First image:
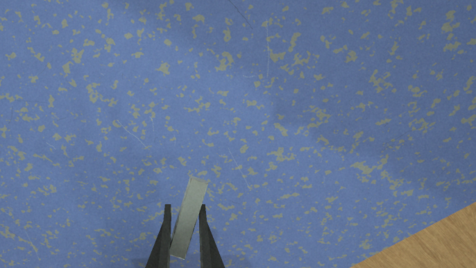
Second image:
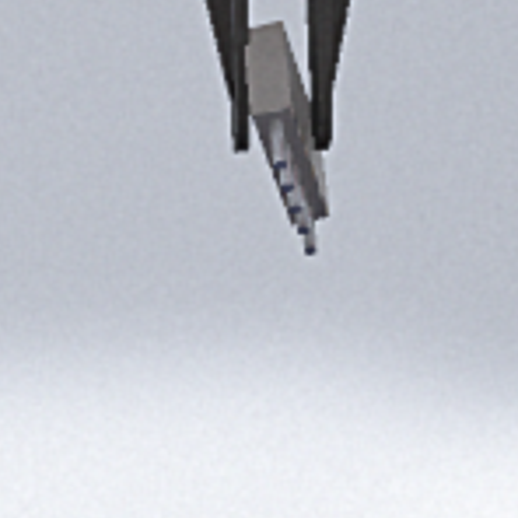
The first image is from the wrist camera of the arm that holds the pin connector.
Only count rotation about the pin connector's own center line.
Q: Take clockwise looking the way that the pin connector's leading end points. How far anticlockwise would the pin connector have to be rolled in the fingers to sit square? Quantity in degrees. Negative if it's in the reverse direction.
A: 18

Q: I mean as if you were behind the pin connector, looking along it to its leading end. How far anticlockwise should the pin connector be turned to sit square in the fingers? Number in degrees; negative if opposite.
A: 18

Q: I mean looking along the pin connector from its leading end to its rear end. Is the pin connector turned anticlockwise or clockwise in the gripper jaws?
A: Anticlockwise

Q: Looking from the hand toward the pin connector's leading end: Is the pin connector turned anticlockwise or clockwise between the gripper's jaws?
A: Clockwise
